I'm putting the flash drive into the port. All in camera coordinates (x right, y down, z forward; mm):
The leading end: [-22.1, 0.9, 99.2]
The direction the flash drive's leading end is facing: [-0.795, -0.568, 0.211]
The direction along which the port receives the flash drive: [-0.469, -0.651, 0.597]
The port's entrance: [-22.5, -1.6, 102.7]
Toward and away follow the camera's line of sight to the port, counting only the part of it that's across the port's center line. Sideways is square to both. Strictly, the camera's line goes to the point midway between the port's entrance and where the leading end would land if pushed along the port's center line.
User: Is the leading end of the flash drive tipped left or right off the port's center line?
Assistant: left
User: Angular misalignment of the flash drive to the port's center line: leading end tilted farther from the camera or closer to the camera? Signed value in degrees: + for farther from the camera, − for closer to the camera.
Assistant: -19
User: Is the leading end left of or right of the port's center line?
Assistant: left
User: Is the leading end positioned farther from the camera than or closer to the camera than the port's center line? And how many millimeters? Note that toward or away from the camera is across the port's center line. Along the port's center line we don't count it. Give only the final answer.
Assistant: closer, 1.1 mm
